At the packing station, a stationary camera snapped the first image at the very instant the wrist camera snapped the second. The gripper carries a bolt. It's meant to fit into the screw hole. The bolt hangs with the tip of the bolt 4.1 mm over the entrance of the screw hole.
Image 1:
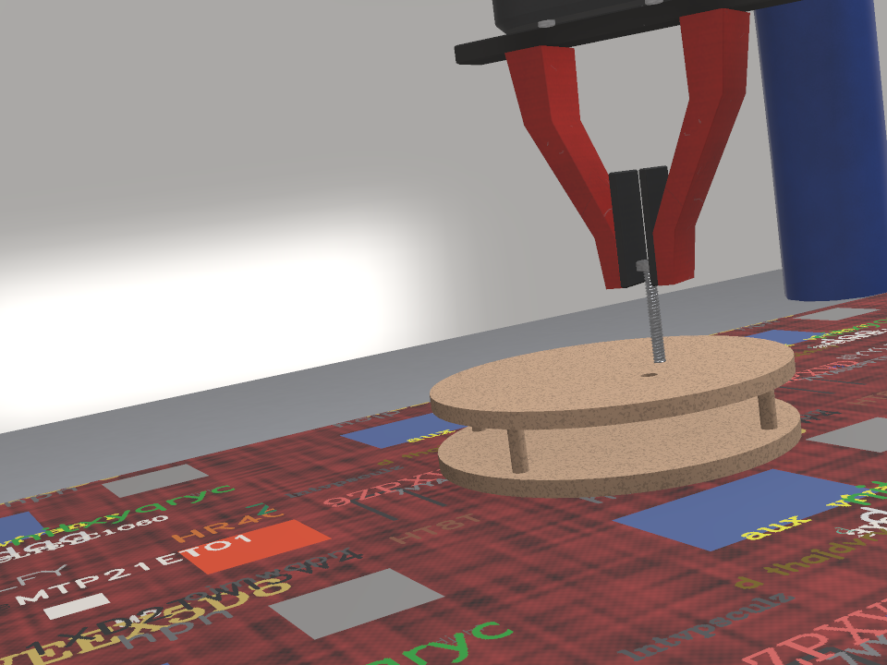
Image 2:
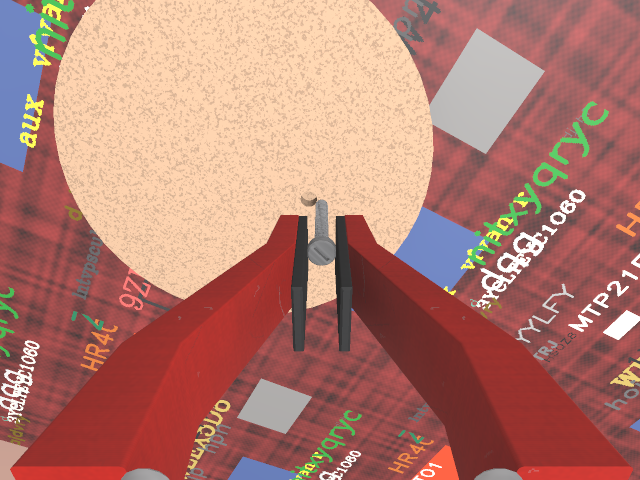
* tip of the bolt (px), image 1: (659,361)
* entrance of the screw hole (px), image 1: (648,375)
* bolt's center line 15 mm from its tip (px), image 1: (654,313)
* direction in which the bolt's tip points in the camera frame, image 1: [0.13, 0.98, 0.13]
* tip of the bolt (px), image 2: (321,204)
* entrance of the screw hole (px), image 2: (308,199)
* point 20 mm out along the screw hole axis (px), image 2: (307,226)
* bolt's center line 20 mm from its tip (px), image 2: (321,233)
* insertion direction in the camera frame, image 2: [0.00, -0.49, 0.87]
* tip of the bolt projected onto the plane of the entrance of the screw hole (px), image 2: (321,199)
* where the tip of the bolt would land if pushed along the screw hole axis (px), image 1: (661,375)
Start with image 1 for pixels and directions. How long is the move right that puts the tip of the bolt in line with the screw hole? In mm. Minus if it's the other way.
-4
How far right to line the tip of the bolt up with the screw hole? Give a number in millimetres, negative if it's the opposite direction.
-4
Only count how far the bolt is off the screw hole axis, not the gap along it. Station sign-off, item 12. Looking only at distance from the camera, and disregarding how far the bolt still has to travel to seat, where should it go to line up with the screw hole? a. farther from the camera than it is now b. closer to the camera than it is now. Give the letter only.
a
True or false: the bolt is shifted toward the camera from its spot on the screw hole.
True
